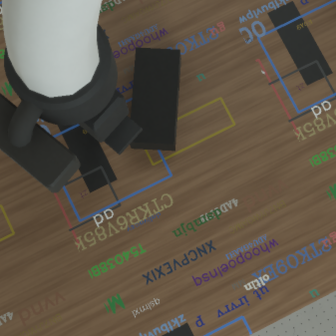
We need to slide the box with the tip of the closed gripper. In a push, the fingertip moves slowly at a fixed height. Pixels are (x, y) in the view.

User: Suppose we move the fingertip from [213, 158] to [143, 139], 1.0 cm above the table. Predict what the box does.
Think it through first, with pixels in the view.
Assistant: In the view, it goes mostly left.
The center of mass is at [155, 99].
The push's line passes below the center of mass.
Pushing left, below the center of mass, turns it clockwise.
Answer: It slides, and turns clockwise by about 40° (seen from above).
